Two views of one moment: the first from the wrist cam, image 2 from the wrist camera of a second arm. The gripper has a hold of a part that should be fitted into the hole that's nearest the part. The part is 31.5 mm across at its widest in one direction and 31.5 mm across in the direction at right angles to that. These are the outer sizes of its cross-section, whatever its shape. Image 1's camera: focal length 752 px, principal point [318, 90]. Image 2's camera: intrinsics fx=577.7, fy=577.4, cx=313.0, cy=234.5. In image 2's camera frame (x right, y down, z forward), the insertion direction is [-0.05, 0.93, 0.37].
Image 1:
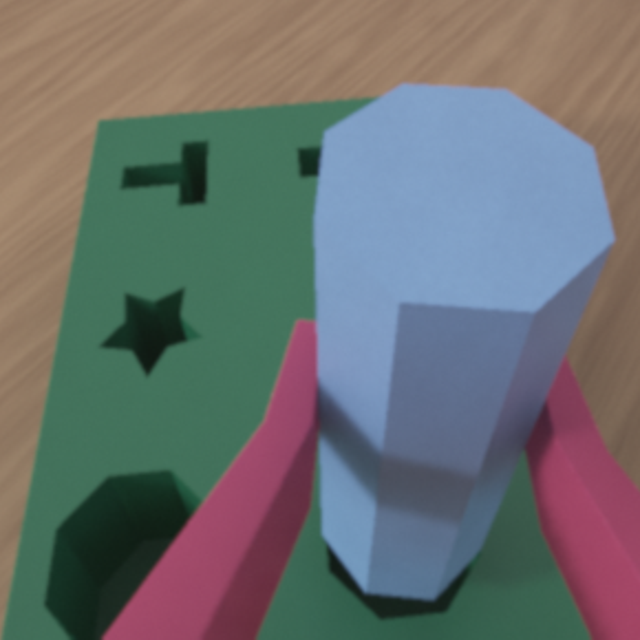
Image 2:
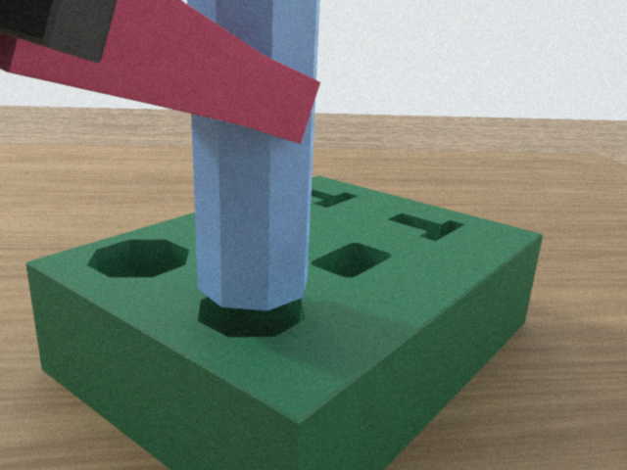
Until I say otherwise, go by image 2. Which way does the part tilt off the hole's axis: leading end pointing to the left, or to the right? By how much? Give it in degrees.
0.2 degrees right

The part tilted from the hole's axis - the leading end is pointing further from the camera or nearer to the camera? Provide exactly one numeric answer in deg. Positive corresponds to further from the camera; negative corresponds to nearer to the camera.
1.7

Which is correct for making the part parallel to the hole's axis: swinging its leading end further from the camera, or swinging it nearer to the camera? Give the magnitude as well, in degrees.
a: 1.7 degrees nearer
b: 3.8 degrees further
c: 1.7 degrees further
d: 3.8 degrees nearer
a

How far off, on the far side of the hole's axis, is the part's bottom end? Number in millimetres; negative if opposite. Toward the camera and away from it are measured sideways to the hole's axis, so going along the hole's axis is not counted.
1

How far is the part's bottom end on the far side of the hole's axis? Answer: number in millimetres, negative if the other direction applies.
1

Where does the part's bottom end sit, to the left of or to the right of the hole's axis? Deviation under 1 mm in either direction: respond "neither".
neither

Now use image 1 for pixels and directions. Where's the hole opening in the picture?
[399, 527]

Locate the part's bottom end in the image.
[400, 507]

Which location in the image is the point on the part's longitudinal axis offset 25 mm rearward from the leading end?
[409, 459]

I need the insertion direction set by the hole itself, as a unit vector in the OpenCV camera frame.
[0.03, 0.74, 0.67]

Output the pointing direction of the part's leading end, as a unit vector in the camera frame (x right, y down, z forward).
[0.01, 0.73, 0.68]

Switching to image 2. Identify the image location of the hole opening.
[251, 309]

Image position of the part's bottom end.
[254, 282]

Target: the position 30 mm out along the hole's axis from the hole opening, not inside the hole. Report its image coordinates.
[252, 218]

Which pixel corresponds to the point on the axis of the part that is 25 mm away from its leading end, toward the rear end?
[254, 205]

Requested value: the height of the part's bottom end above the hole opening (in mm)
9

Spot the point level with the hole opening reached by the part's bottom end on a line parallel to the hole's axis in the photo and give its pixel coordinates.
[253, 308]

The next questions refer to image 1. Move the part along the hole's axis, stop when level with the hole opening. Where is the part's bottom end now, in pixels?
[399, 522]

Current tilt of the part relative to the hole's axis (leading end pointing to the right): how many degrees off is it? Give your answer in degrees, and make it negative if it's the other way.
-1.4

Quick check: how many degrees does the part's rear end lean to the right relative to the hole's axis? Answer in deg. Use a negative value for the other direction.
1.4
